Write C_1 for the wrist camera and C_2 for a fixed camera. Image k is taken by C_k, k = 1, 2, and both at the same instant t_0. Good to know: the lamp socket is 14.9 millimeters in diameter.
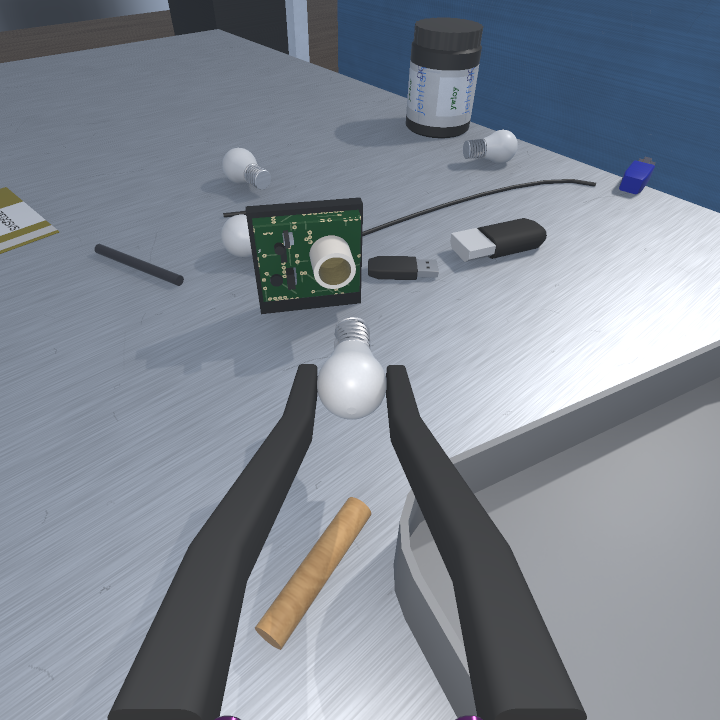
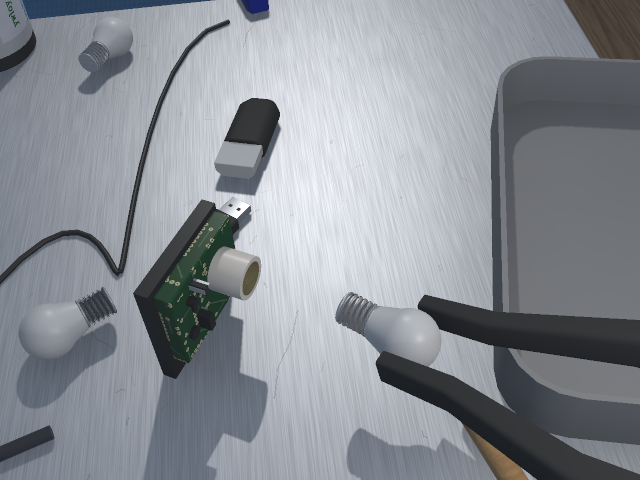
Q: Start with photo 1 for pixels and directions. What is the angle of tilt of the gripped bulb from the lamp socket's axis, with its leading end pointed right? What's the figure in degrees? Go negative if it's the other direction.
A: 10.8
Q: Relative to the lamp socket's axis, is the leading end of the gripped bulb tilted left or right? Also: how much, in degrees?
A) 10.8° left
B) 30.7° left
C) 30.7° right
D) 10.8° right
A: D
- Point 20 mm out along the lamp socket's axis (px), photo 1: (342, 298)
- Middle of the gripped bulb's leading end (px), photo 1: (352, 329)
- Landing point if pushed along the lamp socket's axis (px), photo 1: (335, 270)
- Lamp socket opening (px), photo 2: (250, 278)
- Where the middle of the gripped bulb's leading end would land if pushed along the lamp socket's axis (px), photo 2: (250, 277)
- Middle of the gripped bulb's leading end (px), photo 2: (344, 306)
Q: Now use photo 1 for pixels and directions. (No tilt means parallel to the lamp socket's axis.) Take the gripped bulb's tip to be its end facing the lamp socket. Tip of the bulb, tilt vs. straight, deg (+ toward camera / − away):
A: -2.5°
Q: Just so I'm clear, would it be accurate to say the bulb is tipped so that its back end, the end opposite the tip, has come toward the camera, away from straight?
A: Yes
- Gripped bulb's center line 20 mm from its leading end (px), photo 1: (352, 365)
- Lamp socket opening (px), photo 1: (335, 271)
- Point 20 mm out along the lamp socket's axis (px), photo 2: (294, 292)
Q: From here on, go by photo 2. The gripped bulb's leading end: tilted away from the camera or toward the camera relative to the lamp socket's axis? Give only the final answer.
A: Away
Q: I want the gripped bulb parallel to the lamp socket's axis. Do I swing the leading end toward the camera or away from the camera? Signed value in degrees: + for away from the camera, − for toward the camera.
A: -6.4
